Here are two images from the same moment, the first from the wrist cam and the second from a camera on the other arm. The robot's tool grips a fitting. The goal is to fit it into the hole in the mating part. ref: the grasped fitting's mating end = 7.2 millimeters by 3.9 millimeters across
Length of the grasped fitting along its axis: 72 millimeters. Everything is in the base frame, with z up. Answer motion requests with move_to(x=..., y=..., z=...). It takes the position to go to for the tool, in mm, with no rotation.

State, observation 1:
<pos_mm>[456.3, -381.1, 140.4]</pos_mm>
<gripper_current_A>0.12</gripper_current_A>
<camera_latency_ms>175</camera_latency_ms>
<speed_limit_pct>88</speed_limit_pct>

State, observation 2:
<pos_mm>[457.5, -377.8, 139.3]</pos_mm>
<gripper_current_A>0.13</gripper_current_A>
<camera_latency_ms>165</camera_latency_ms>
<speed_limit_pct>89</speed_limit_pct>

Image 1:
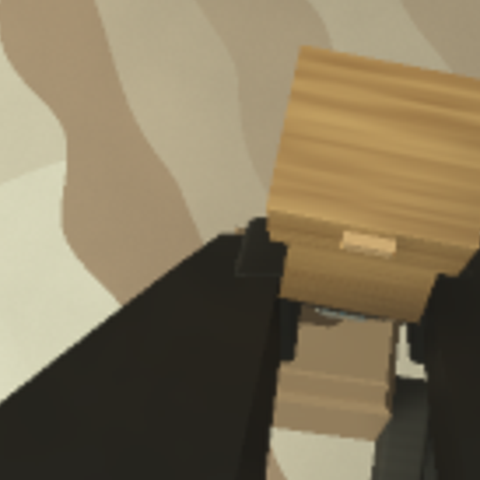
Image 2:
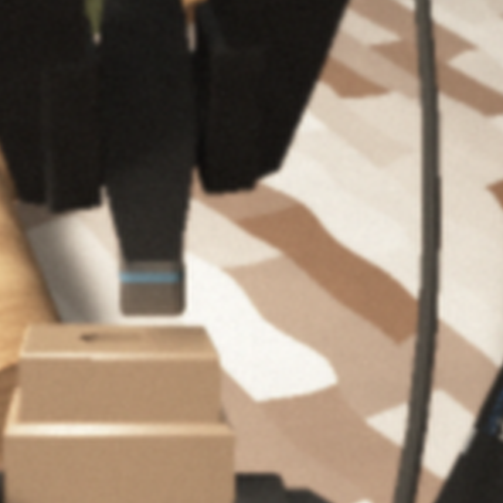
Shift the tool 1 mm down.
move_to(x=457.5, y=-377.8, z=138.3)
